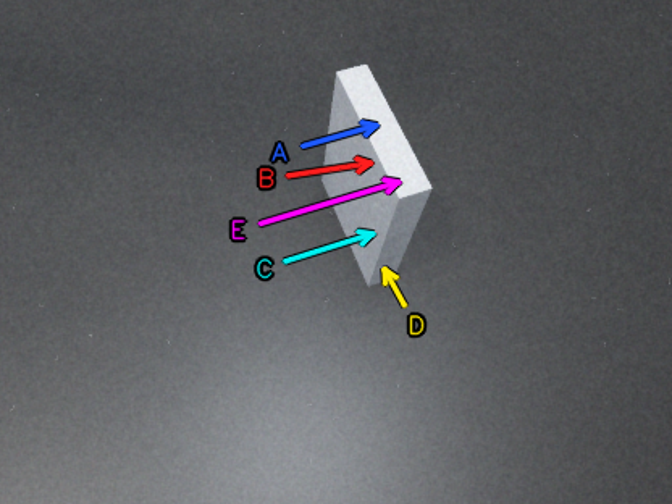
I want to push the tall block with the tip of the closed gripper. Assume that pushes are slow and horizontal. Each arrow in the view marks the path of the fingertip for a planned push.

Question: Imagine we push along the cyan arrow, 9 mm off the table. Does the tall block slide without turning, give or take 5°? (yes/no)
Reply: no
